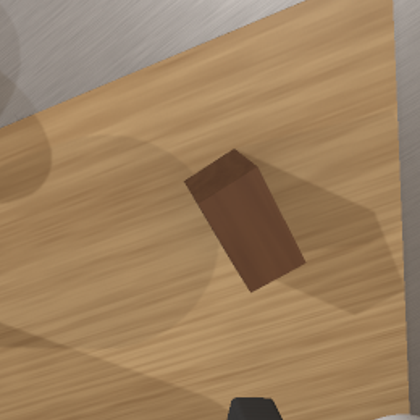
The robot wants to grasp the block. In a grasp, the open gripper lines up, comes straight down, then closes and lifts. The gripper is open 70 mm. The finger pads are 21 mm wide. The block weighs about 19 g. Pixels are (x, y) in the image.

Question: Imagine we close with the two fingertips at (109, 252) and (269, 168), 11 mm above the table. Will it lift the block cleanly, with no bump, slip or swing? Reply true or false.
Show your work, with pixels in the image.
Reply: Way in: clear.
The fingers overlap it by 20 mm from their tips.
Width at the pads: 25 mm
Once gripped, the pads press on it head-on.
Weight: about 19 g
Center of mass: (242, 220), 15 mm horizontally from the middle of where it's gripped
The pads can hold that.
Answer: true
